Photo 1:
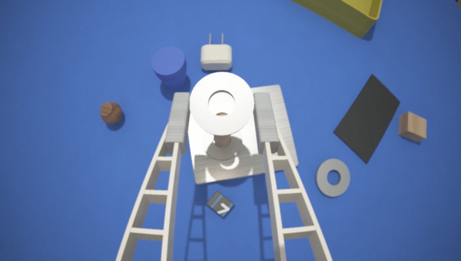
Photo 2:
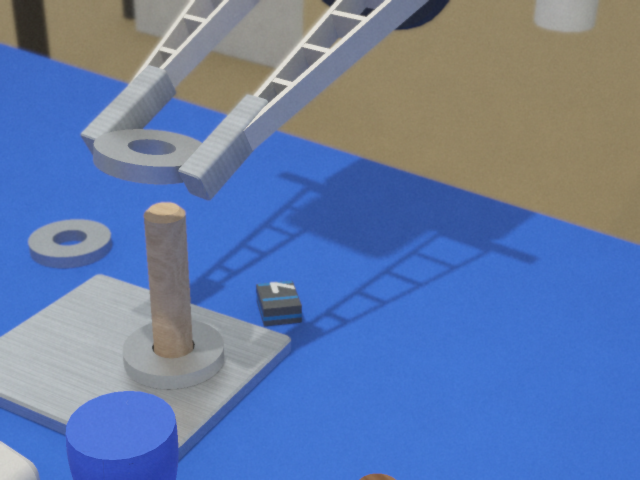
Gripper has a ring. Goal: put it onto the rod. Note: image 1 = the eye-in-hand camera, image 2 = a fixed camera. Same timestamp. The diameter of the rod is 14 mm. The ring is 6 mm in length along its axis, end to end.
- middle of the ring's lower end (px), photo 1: [221, 105]
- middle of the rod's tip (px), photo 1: [221, 121]
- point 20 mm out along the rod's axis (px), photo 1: [221, 111]
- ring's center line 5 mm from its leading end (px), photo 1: [221, 103]
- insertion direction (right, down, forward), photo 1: [-0.04, 0.26, 0.96]
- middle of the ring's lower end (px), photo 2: [150, 164]
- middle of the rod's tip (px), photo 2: [164, 208]
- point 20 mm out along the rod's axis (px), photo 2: [160, 153]
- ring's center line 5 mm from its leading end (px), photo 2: [151, 149]
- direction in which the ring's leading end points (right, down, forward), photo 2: [-0.13, 0.91, 0.40]
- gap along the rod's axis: 17.6 mm
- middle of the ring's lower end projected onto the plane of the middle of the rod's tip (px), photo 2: [154, 213]
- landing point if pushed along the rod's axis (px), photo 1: [221, 114]
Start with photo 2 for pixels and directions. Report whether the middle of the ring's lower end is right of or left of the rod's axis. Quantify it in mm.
left, 3.4 mm
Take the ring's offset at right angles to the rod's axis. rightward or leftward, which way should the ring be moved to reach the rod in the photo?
rightward
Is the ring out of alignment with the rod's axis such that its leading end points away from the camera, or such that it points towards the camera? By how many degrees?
towards, 4°
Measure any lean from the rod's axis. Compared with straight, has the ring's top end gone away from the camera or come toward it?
Away
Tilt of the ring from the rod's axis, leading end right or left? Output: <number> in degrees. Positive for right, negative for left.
-7
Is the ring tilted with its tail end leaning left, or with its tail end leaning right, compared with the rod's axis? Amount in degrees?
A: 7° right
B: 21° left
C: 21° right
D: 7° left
A
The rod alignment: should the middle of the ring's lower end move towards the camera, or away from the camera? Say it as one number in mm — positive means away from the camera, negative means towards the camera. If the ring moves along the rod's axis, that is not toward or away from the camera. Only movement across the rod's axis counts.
3.0
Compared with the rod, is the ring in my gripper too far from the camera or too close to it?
It's too close to the camera.
